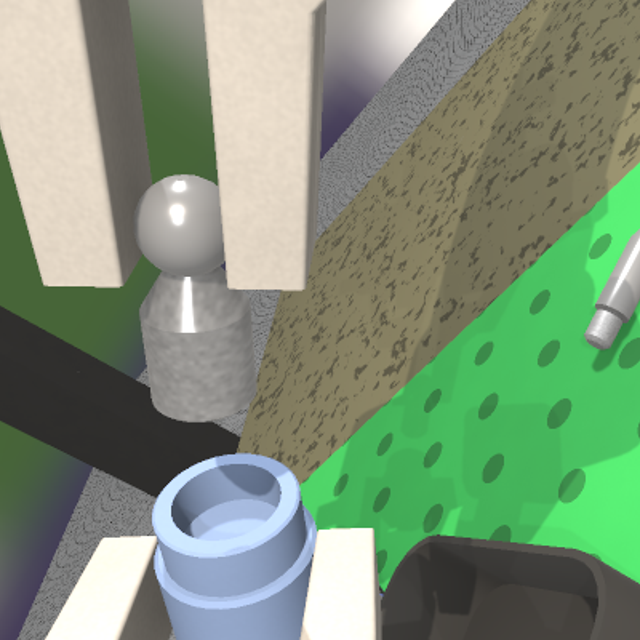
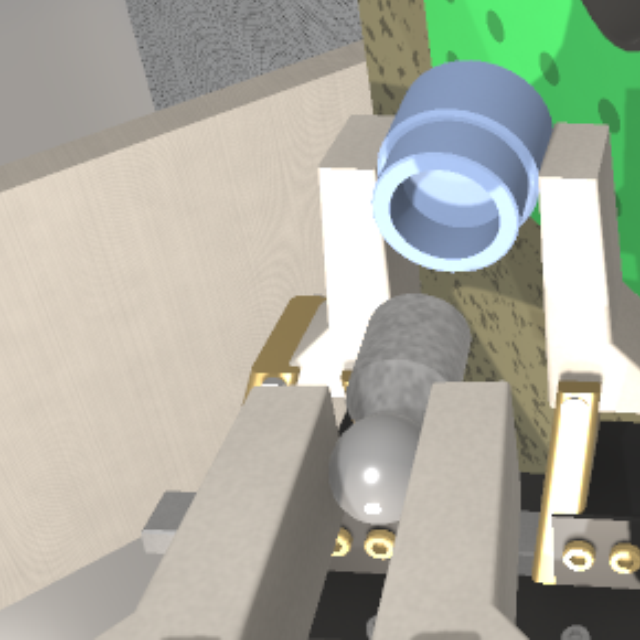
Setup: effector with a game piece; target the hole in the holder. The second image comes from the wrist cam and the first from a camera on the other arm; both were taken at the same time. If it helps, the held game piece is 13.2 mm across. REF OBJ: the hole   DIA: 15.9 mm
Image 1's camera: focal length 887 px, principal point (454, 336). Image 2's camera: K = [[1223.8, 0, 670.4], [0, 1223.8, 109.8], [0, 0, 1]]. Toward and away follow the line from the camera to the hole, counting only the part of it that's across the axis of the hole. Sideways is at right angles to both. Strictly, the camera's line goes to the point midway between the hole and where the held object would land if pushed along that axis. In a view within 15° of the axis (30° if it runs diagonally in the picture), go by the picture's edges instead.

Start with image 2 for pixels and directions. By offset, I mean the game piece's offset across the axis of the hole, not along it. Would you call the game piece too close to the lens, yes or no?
No
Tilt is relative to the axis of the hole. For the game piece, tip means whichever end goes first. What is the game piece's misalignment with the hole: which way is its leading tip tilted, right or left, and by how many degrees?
Left, 2.6 degrees
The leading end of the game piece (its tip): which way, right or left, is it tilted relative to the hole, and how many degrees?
Left, 2.6°
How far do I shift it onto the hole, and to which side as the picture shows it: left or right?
2.1 mm to the left
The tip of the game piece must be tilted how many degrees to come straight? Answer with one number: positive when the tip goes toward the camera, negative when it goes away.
+5.2°
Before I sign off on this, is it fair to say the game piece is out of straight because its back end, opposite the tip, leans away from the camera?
No
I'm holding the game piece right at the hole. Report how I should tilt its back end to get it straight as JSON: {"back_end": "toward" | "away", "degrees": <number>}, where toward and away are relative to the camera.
{"back_end": "away", "degrees": 5.2}
